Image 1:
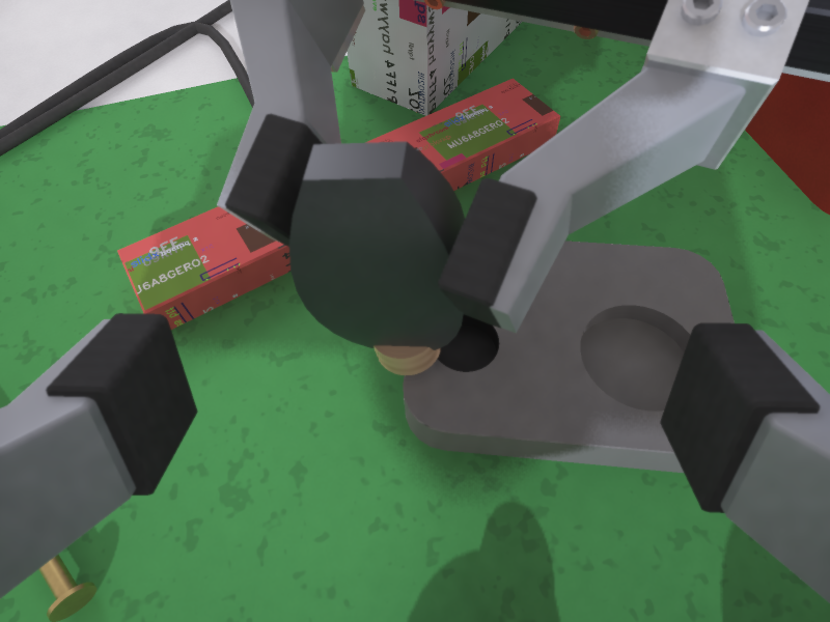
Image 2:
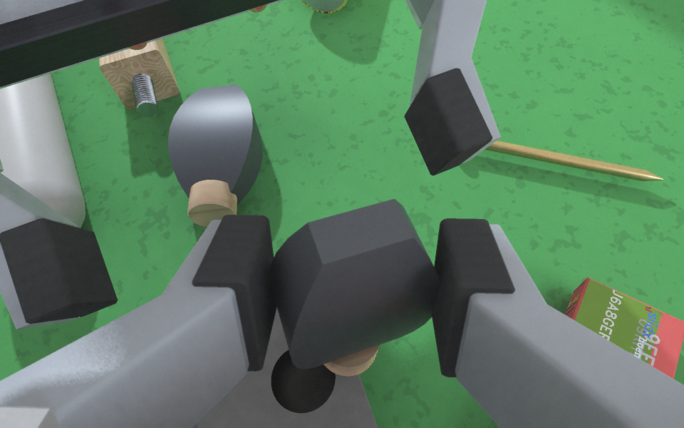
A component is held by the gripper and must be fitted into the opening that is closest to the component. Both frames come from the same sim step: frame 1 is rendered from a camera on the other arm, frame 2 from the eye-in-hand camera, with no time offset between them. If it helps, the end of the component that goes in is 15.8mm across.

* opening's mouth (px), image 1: x=464, y=341
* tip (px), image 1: x=408, y=347
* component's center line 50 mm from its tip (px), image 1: x=366, y=199
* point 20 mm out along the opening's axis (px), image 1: x=470, y=295
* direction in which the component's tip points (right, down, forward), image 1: [0.13, 0.54, 0.83]
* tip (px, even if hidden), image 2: x=347, y=345
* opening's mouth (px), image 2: x=303, y=377
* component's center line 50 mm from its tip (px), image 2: x=357, y=255
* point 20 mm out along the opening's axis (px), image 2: x=289, y=358
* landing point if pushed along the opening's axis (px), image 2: x=347, y=346
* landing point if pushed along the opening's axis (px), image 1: x=409, y=349
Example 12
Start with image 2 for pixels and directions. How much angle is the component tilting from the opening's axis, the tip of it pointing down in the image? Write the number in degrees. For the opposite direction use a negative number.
2
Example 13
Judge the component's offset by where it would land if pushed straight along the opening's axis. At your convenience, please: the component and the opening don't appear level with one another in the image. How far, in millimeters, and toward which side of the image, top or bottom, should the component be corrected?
Toward the bottom, 7.7 mm
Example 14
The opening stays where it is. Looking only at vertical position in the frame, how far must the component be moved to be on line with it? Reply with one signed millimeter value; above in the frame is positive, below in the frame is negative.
-7.7 mm
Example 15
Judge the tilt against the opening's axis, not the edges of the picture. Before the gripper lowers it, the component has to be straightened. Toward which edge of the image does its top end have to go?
Left
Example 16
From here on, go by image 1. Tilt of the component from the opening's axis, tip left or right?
right
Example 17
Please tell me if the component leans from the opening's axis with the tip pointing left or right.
right
